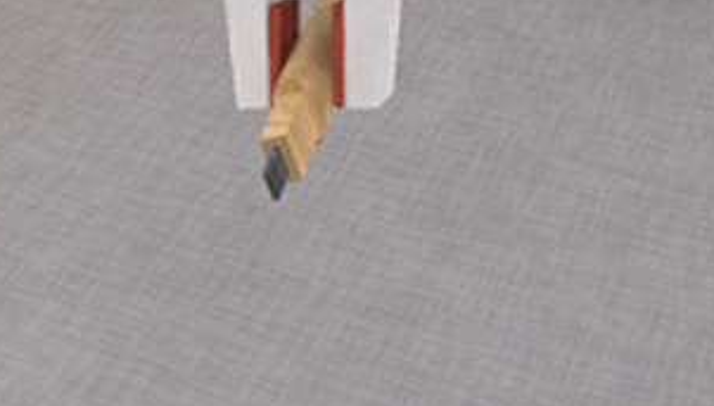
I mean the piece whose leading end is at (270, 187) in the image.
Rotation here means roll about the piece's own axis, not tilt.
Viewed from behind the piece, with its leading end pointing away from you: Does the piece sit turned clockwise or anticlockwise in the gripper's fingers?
clockwise
